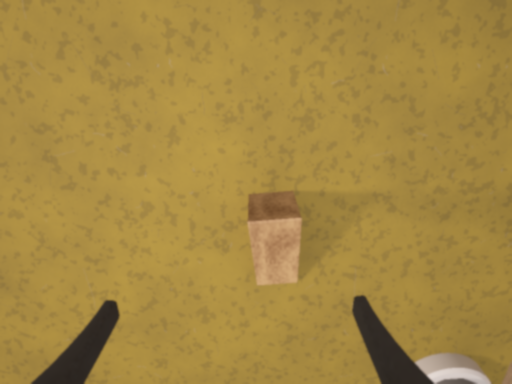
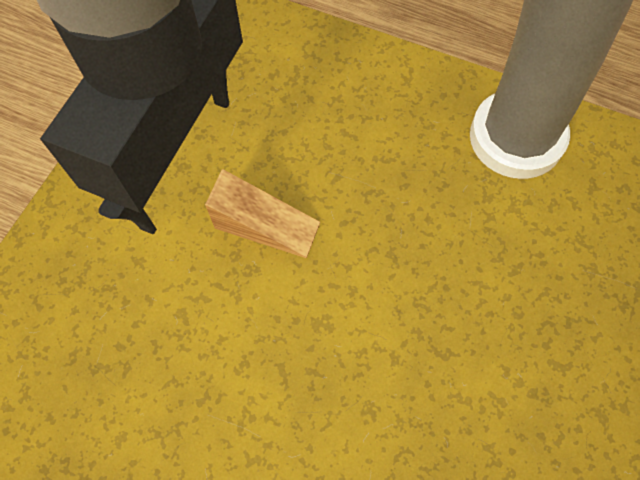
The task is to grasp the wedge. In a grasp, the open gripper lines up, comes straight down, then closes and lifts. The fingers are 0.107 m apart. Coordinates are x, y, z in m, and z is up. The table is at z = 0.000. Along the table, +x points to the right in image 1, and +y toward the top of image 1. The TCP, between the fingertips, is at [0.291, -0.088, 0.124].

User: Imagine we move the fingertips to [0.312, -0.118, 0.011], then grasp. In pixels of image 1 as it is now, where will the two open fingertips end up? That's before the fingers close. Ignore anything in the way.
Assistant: [203, 237] and [334, 235]

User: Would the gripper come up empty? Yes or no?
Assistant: No
